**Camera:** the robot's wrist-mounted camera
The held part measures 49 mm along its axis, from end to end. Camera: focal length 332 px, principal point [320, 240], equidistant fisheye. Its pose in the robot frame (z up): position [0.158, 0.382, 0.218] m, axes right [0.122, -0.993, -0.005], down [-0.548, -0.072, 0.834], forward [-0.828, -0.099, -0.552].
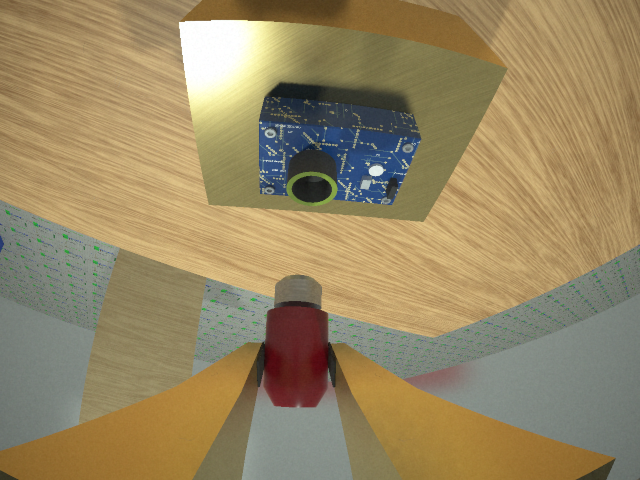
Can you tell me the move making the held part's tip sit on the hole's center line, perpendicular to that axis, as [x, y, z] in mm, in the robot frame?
[3.5, -4.0, 0.0]

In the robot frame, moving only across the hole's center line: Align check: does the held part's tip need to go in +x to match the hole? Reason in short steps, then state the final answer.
Move right ≈ 4.2 mm, along [0.07, -1.00, 0.00]
Move away from the camera ≈ -3.3 mm, along [-1.00, -0.07, 0.00]
x: 4.2 × 0.07 + -3.3 × -1.0 = 3.6 mm
Final answer: yes

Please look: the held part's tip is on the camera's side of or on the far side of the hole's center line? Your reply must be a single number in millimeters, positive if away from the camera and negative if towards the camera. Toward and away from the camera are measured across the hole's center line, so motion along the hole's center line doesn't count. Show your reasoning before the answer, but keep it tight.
Tip at [298, 280], hole at [311, 189]
Gap along the axis ≈ 45.4 mm
Pushed straight in, it lands at [302, 194]
Its miss has a component of 4.6 px away from the camera
Scale that way ≈ 1.41 px/mm
Offset = 4.6 / 1.41 = 3.3 mm
Final answer: 3.3

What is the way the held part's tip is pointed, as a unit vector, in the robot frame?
[0.12, 0.01, -0.99]

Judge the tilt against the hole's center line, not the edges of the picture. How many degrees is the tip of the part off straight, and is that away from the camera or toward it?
7°, toward the camera

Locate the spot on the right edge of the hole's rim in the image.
[331, 190]

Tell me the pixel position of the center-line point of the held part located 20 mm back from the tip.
[297, 329]

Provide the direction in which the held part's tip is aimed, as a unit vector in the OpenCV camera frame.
[0.01, -0.89, 0.45]

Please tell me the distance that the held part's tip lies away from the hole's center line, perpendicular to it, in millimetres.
5.4
